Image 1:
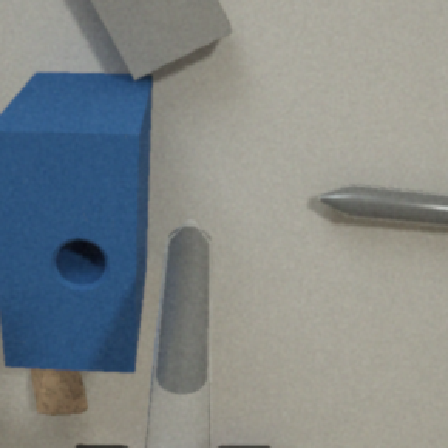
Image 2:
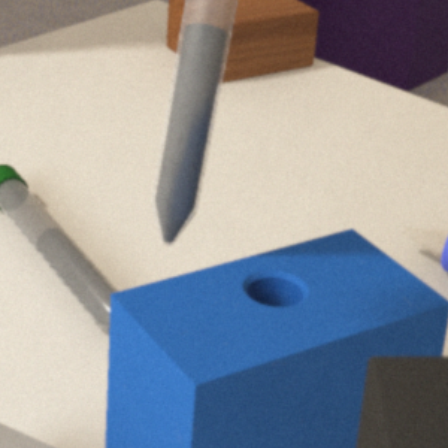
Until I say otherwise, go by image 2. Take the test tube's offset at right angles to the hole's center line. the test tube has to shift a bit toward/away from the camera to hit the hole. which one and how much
toward, 16.2 mm
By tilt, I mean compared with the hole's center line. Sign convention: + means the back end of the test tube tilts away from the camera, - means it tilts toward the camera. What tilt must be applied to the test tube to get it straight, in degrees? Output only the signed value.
-3
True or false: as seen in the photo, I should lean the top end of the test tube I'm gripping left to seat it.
True
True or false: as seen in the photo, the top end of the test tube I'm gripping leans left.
False
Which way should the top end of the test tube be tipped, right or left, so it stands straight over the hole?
It should be tipped left.
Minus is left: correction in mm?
27.4 mm
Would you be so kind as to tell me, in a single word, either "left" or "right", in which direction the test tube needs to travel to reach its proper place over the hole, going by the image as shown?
right
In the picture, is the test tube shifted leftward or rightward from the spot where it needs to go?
It's shifted leftward.
